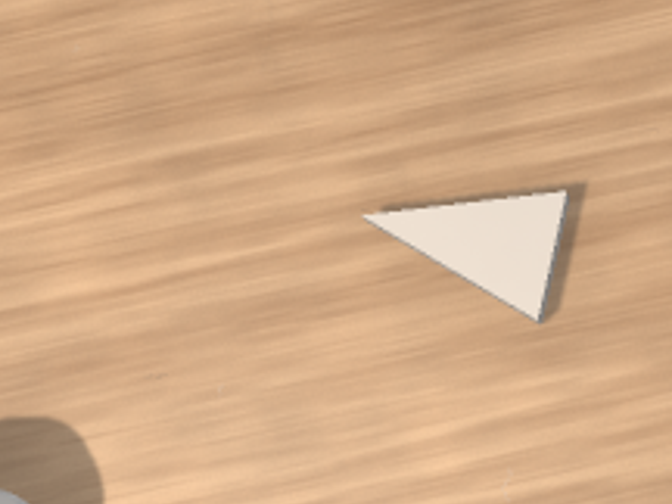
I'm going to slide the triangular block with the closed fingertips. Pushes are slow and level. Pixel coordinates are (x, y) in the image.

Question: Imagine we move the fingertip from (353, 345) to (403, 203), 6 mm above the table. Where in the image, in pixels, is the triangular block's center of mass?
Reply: (491, 245)

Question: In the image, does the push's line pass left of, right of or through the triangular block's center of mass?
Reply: Left of it

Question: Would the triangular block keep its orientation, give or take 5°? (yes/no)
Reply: no
